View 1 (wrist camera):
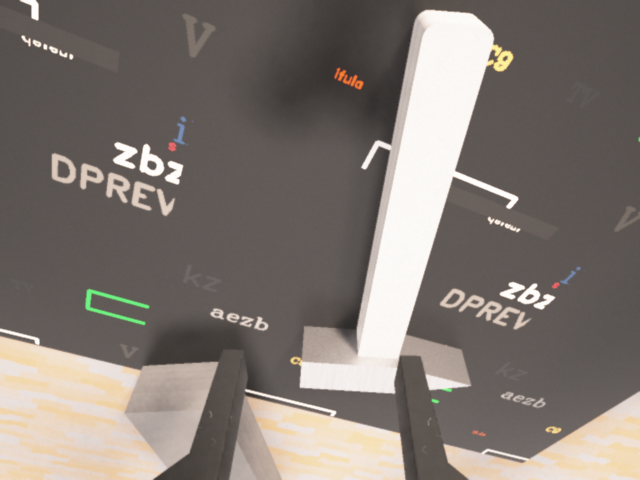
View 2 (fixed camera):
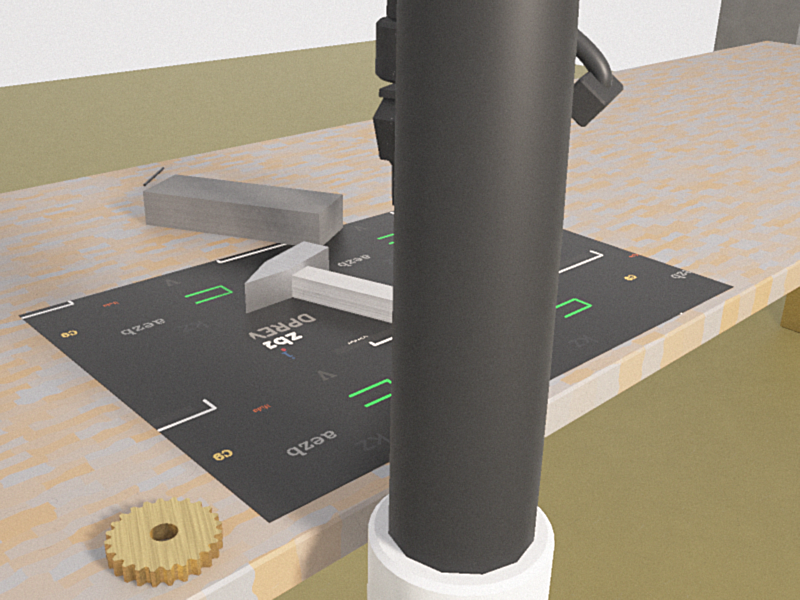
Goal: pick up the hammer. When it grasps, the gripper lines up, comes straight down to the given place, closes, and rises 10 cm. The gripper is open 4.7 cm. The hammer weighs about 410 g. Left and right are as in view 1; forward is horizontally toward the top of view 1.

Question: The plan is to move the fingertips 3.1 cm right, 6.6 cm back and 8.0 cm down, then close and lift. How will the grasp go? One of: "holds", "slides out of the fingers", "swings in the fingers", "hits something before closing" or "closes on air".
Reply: holds

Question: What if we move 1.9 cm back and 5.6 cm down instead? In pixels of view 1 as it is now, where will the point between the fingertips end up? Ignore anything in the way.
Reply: [324, 282]
